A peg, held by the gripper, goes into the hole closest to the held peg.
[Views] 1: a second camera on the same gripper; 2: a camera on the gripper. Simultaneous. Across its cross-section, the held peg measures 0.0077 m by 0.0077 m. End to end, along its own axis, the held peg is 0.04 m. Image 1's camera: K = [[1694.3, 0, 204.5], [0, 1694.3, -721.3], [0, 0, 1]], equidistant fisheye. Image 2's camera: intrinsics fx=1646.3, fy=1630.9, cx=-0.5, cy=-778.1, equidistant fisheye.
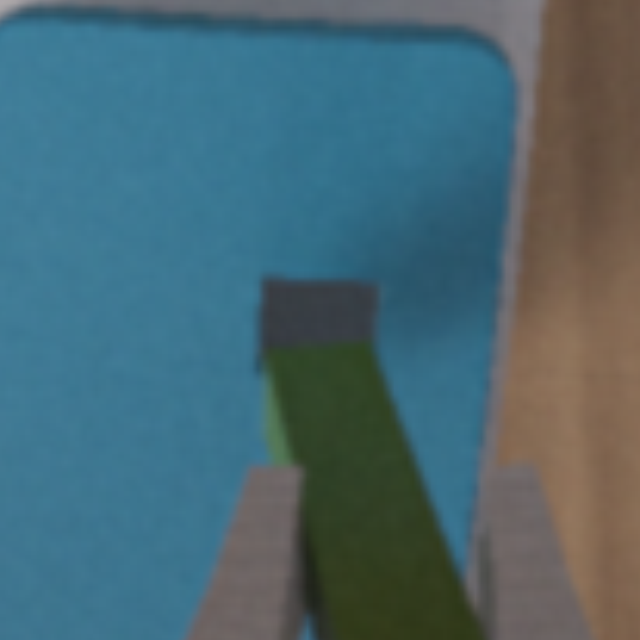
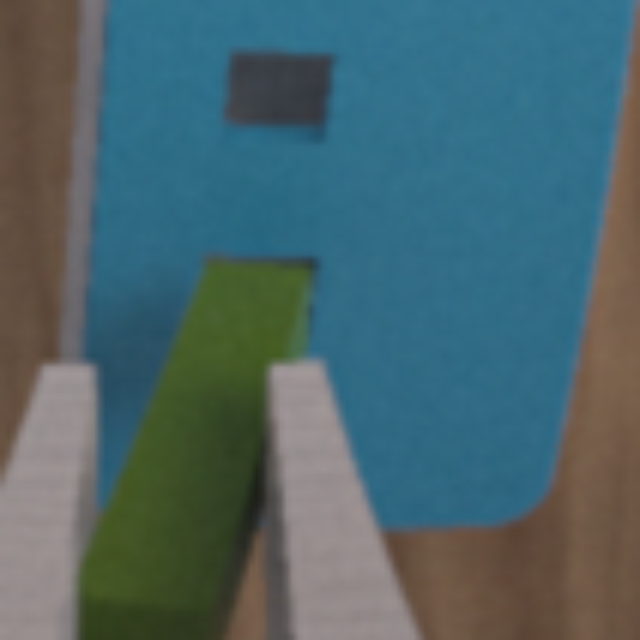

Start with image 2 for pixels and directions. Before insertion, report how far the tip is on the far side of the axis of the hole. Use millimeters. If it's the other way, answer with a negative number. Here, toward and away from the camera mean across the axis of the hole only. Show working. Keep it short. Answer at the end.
Image 2: tip at [257, 305], hole at [256, 303]
Image 1: tip at [317, 388], hole at [318, 329]
Let g be the gap along the axis, d the offset away from image 2's camera, and s the offset to the right in image 2
s ≈ 0.0 mm
In image 2 it looks 0.2 mm out along the axis: 0.53 g + 0.85 d = 0.2
In image 1 it looks 4.5 mm out along the axis: 0.49 g - 0.87 d + 0.05 s = 4.5
Solving: g = 4.6 mm, d = -2.6 mm
=> -2.6
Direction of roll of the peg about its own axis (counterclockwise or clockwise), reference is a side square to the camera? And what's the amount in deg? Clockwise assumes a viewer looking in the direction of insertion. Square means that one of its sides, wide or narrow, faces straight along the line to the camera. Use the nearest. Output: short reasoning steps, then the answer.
Across its tip, its midline runs from [205, 301] to [309, 308]
Square to the camera, that would run from [206, 292] to [307, 317]
So it's rolled about 13° counterclockwise
=> 13° counterclockwise
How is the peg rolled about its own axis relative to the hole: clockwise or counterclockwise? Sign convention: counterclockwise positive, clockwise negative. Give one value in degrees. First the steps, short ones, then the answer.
Across its tip, its midline runs from [205, 301] to [309, 308]
Matched to the hole, that would run from [205, 299] to [309, 311]
So it's rolled about 4° counterclockwise
=> +4
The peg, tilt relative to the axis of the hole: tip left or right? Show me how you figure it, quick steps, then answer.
Tip at [257, 305]
30 mm back along its center line: [174, 547]
If it were straight, that would be at [256, 551]
The difference has a component of 81.7 px left
At about 17.31 px/mm, that's 81.7 / 17.31 = 4.7 mm
Its rear end leans asin(4.7 / 30) = 9° that way, so its tip points right
=> Right
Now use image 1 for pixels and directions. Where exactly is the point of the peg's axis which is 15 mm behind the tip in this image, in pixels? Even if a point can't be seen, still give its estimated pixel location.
[351, 499]
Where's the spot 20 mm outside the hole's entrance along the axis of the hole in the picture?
[313, 474]
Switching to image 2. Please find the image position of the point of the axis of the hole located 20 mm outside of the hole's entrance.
[256, 448]
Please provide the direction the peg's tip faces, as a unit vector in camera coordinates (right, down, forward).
[0.29, 0.09, 0.95]
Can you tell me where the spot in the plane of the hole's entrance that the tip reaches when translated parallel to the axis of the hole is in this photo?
[256, 276]
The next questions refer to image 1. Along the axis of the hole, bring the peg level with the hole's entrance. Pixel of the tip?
[318, 358]
